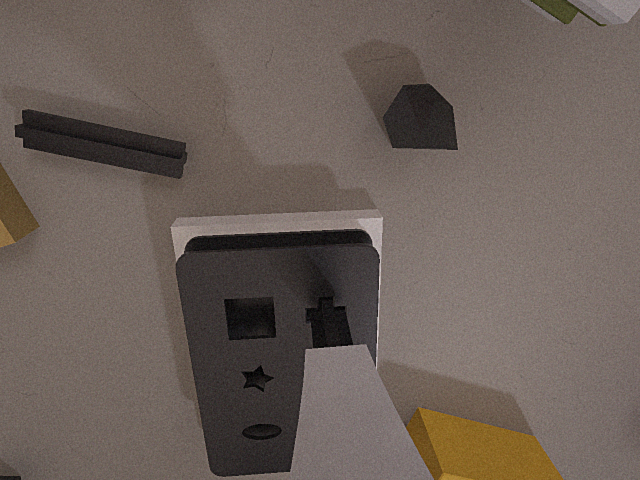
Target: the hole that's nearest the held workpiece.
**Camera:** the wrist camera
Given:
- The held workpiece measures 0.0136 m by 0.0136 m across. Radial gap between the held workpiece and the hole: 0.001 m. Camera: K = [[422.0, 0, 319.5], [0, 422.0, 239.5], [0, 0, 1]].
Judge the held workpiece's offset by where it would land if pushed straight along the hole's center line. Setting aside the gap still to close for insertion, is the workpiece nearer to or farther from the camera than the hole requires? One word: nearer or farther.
nearer
